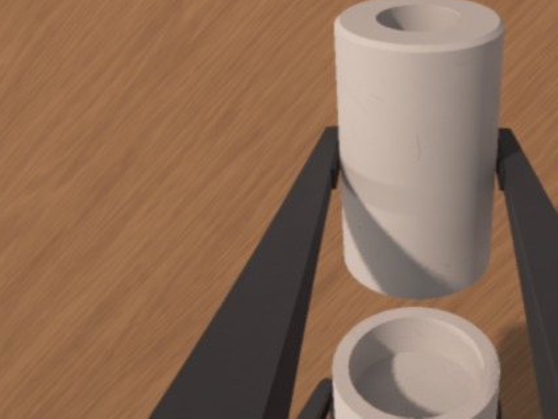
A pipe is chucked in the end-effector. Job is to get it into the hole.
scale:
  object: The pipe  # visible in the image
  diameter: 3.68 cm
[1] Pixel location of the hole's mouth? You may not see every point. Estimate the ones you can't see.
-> (416,363)
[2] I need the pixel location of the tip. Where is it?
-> (417,251)
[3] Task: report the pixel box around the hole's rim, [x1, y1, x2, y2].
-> [348, 317, 483, 418]
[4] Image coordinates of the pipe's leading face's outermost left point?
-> (344,250)
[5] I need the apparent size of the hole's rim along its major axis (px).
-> 135
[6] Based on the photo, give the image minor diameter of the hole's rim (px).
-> 101
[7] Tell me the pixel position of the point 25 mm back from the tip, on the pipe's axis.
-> (417,165)
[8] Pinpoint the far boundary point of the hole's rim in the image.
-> (416,317)
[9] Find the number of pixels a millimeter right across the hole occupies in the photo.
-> 3.6
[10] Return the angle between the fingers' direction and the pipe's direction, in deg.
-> 90
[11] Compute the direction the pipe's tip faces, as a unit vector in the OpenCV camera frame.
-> [0.00, 0.90, 0.43]
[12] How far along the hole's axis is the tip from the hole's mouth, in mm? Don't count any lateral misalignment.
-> 38 mm
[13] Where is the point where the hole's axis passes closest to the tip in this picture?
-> (417,251)
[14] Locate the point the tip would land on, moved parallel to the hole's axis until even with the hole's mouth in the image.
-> (416,363)
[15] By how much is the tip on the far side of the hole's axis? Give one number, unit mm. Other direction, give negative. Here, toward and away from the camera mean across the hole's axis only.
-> 0
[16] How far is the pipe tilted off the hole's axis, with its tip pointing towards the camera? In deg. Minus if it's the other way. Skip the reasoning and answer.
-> 0
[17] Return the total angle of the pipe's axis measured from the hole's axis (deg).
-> 0
